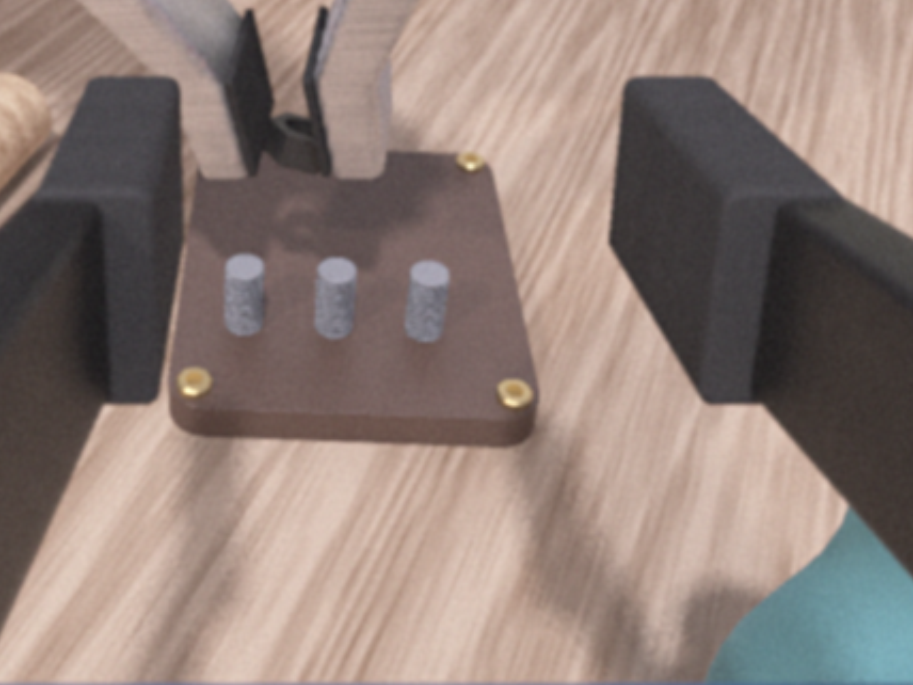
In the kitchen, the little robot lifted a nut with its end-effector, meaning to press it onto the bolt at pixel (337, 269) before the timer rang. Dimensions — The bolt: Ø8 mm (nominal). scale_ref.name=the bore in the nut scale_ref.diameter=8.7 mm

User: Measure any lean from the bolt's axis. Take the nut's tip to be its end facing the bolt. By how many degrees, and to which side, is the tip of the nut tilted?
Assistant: 14° to the left
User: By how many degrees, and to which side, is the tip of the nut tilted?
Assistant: 14° to the left
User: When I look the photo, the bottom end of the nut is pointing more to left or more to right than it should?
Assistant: left
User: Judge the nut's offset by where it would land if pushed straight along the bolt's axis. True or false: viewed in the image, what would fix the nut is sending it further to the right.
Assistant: True
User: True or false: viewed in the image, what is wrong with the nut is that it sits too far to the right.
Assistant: False
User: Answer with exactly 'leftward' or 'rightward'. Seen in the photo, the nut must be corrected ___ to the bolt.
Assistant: rightward
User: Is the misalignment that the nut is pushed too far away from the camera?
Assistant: Yes
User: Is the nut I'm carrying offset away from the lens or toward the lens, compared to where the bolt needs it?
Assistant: It's offset away from the lens.
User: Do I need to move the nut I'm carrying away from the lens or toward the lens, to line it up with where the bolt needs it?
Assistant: I need to move it toward the lens.
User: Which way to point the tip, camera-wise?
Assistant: Away from the camera.
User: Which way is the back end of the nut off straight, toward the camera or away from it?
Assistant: Away from the camera, by 13°.
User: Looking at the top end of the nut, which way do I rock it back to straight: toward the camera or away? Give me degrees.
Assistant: Toward the camera, 13°
